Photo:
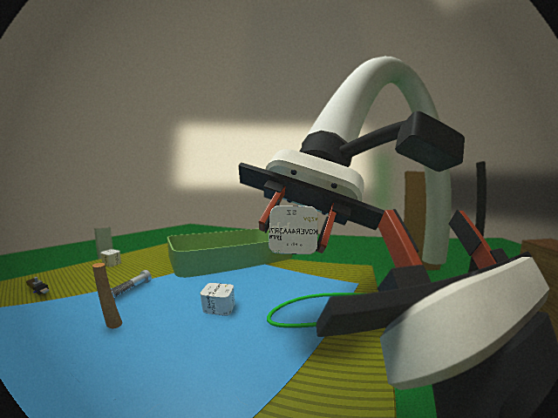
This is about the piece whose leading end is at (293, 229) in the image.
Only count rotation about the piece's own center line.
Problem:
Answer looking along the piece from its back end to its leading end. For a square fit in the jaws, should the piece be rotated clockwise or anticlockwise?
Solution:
Anticlockwise
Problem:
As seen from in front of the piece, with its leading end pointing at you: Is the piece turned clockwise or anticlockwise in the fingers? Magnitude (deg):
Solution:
Anticlockwise, 19°
